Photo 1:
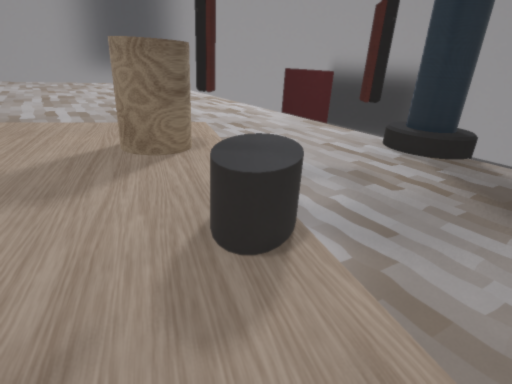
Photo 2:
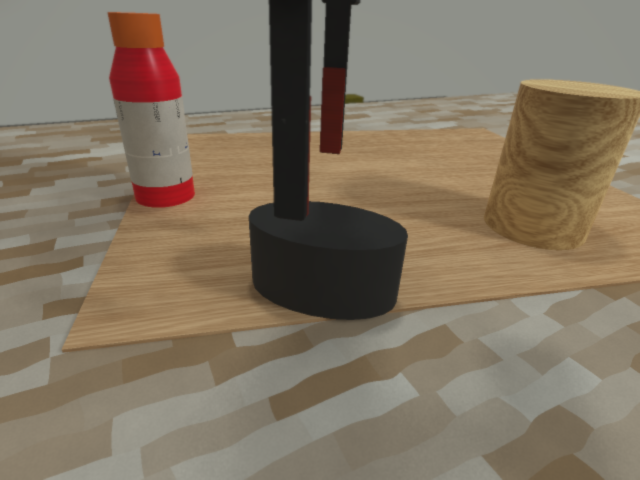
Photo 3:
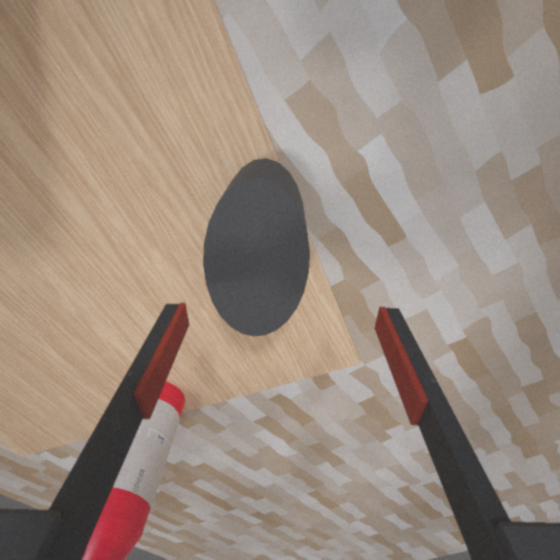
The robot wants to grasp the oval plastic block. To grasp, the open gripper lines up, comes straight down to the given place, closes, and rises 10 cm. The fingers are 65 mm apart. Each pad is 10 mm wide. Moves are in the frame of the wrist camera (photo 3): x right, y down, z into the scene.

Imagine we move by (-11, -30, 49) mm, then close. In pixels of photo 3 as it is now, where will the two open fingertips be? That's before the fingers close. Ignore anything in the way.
(194, 244) and (323, 246)

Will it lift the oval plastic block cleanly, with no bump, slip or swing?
Yes

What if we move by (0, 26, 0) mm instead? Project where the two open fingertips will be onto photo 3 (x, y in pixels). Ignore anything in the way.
(188, 387) and (376, 391)

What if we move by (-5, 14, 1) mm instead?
(174, 353) and (361, 356)

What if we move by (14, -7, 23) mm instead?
(237, 290) and (391, 292)

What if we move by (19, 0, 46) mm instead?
(253, 303) and (384, 305)

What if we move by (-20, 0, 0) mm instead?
(131, 313) and (319, 317)

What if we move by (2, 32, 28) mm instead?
(211, 380) and (360, 383)

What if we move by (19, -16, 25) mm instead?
(249, 268) and (401, 271)
